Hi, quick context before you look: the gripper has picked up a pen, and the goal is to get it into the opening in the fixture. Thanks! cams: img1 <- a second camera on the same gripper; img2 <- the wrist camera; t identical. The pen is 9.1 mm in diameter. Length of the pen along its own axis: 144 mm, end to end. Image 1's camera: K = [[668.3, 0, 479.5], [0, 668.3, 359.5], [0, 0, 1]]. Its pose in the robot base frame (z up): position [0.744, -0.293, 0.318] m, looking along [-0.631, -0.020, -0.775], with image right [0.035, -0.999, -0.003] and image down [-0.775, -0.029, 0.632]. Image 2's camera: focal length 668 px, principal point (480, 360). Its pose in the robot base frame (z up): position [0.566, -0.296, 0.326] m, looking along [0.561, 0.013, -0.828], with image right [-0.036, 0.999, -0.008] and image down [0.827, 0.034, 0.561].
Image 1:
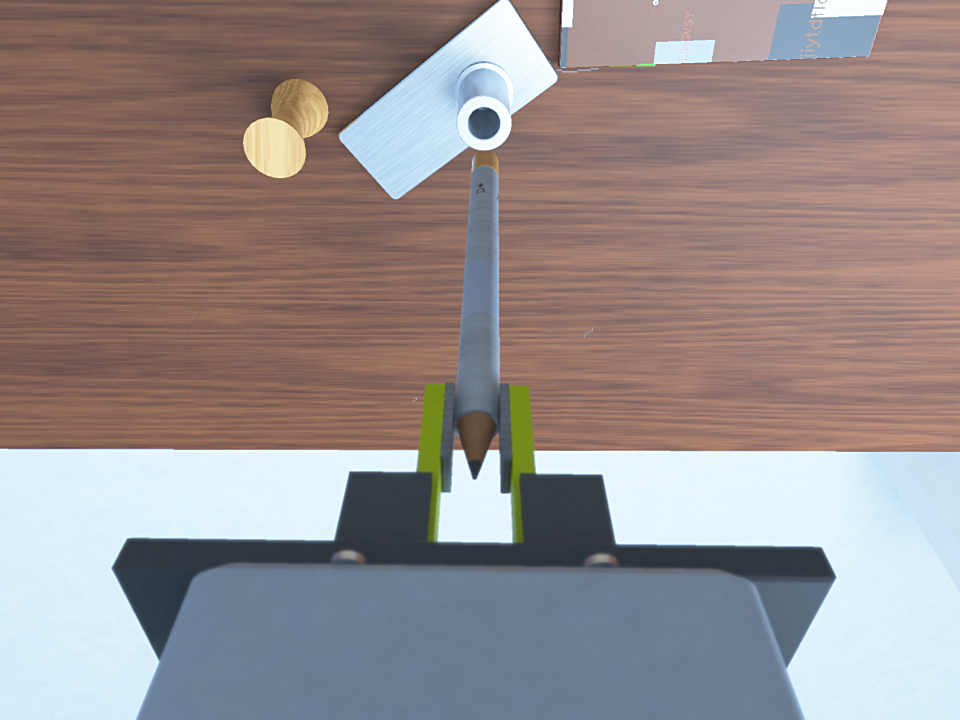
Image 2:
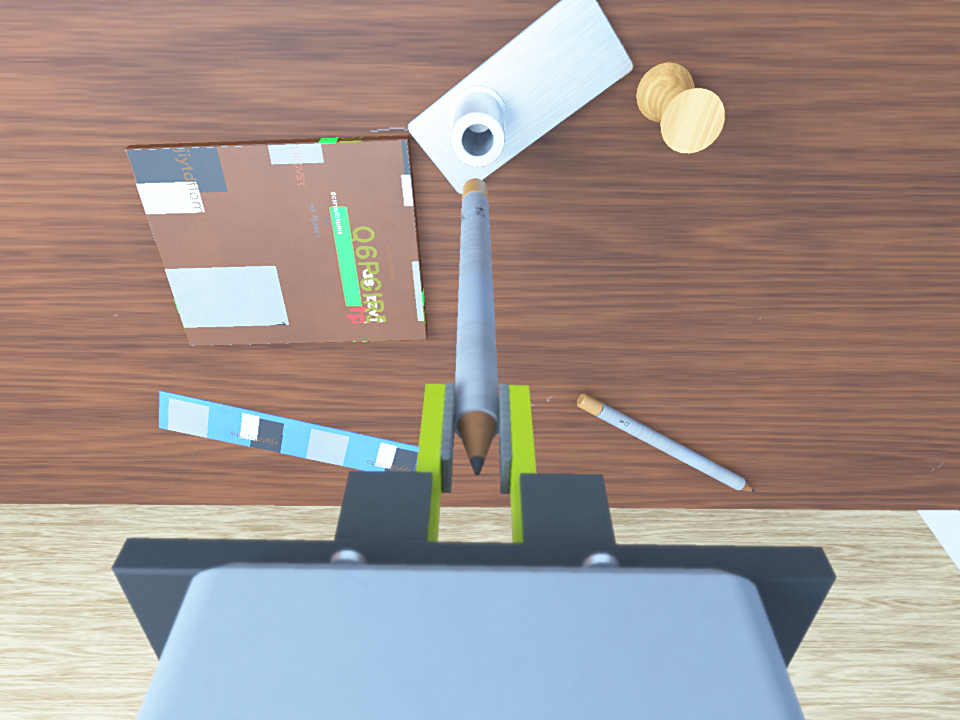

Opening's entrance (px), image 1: (483, 123)
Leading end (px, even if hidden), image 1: (485, 161)
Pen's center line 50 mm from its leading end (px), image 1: (483, 229)
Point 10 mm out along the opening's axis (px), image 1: (484, 132)
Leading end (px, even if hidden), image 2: (475, 189)
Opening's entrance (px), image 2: (477, 140)
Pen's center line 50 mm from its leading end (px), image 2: (475, 249)
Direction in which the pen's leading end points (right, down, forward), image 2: [-0.01, -0.56, 0.83]
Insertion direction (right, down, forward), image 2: [0.01, -0.56, 0.83]
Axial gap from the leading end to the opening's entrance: 47 mm
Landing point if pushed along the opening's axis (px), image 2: (476, 149)
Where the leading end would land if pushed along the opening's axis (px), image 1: (484, 114)

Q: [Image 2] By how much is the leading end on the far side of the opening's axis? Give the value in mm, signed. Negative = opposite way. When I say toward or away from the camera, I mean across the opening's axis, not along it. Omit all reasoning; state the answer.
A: 4

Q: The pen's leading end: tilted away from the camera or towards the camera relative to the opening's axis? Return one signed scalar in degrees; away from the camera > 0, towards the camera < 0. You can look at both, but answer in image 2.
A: 0

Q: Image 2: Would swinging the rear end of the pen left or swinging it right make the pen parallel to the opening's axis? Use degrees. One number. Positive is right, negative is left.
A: -1

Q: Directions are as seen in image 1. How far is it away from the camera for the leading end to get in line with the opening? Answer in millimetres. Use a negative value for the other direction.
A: 4

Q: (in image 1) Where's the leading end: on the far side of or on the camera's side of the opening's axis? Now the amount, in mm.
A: Camera's side, 4 mm
